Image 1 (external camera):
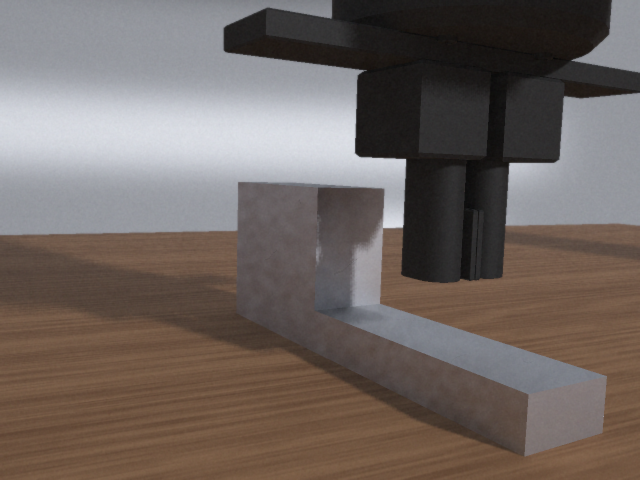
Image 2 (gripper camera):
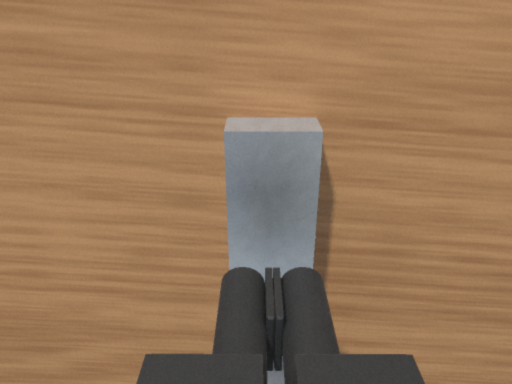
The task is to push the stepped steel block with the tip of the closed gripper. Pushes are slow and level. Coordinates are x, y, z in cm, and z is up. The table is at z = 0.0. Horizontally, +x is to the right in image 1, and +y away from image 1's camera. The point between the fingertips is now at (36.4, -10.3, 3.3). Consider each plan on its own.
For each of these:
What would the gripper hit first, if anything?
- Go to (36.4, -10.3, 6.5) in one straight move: Nothing
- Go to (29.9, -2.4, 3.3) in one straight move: The stepped steel block
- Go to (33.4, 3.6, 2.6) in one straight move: The stepped steel block
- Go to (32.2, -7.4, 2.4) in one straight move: The stepped steel block
